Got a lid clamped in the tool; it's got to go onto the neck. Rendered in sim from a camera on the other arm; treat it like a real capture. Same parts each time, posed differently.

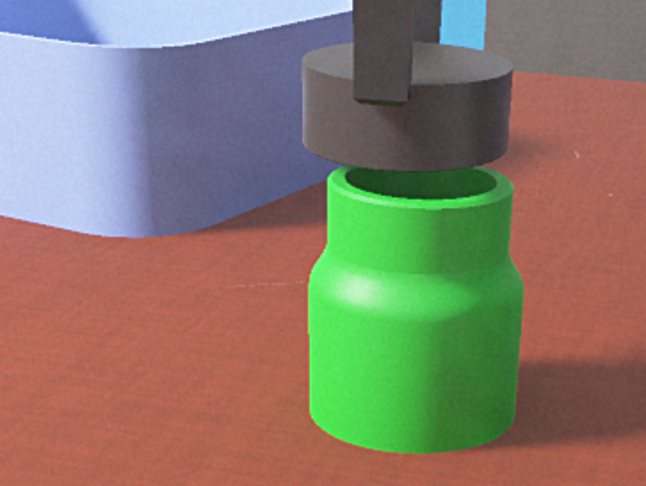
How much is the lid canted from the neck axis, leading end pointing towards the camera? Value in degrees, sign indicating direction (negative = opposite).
-1.3
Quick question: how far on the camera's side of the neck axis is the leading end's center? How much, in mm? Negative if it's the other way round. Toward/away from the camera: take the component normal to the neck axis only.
-6.6
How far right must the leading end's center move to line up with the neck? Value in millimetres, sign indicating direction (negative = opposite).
3.4

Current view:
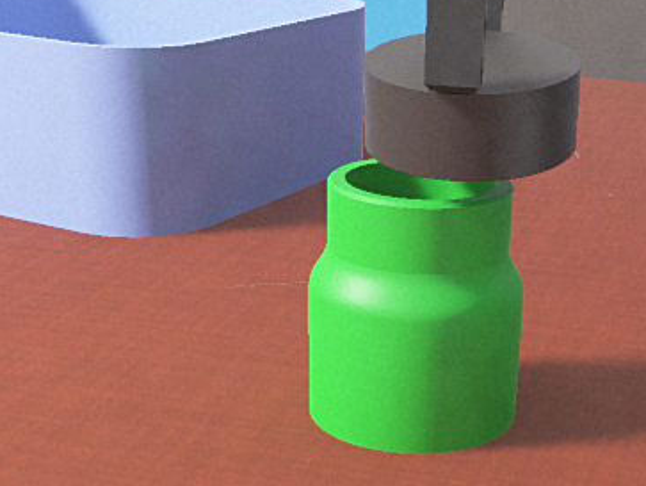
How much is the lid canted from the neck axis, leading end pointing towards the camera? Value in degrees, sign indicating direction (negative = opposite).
-6.7
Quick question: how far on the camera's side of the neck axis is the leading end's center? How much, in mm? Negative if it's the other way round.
0.9
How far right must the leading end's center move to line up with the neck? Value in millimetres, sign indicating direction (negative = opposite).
-9.9

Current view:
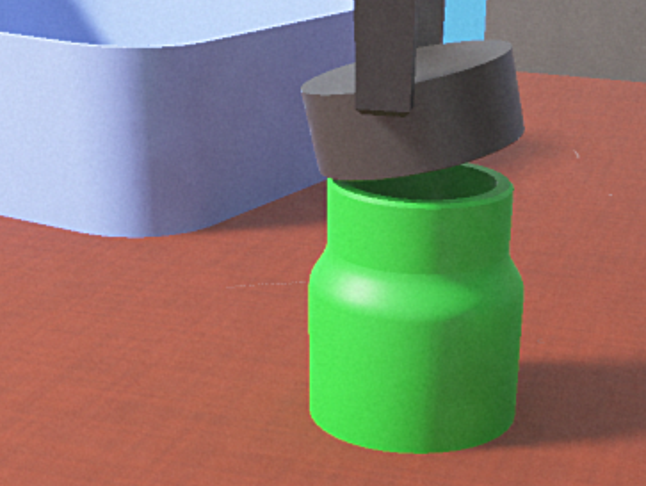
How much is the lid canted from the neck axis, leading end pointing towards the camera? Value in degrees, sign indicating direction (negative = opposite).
0.9
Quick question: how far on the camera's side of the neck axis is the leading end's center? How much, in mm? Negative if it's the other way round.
0.1
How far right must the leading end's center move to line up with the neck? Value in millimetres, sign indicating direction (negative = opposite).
0.1

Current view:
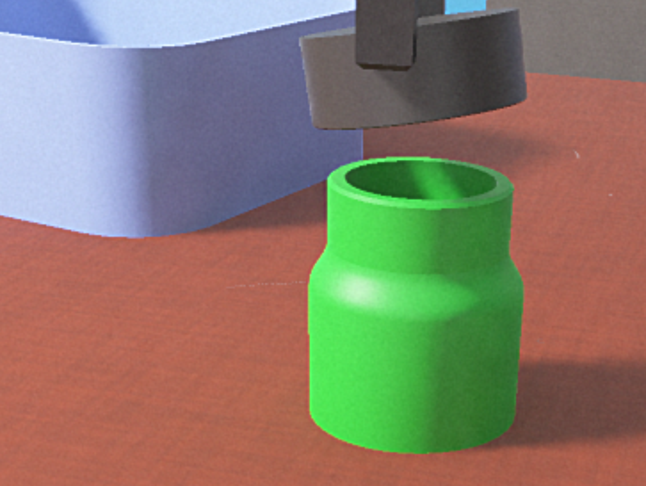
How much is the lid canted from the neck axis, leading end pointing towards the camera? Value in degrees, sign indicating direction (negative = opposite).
6.1
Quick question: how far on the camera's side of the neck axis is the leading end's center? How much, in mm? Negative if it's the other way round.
5.1
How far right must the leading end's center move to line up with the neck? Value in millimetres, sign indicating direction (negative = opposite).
0.7

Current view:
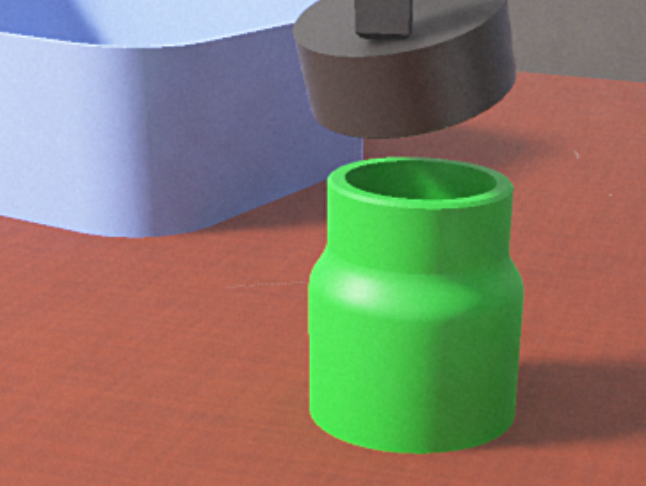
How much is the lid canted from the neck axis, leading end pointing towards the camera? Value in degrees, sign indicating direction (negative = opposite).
-13.0
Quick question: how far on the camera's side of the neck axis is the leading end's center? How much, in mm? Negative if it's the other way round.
-6.9
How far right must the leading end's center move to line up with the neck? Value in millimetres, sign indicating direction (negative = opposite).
2.2

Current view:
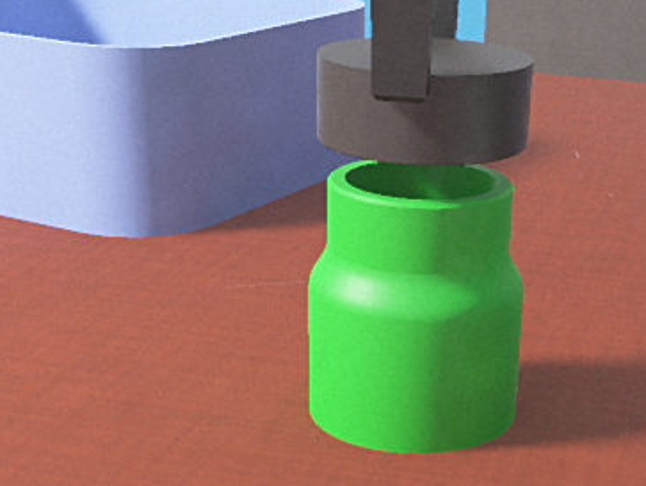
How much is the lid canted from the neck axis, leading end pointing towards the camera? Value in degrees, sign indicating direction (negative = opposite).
0.0
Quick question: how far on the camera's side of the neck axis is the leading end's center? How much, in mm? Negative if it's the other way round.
0.0
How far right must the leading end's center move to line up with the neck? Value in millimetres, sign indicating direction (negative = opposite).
0.0

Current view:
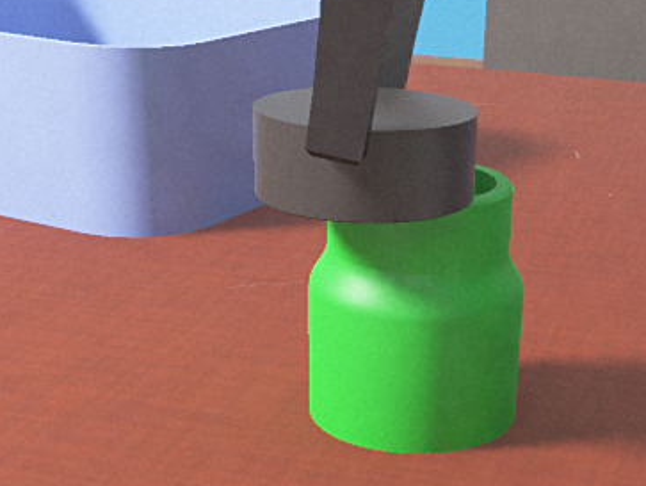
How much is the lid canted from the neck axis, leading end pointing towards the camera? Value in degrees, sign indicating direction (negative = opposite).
0.9
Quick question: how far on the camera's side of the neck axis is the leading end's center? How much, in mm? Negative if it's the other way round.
15.1
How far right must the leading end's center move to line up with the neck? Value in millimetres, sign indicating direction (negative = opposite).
11.3

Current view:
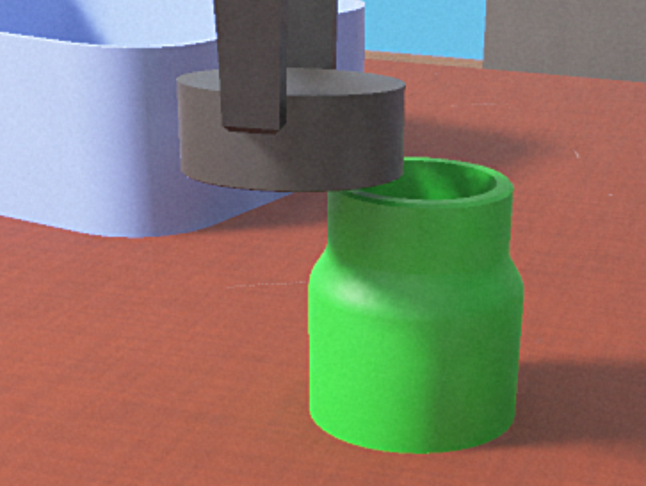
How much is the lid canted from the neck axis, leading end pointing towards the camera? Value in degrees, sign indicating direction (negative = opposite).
3.9
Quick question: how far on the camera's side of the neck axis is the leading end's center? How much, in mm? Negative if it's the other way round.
16.0
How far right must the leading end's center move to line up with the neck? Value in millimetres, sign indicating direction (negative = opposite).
25.7
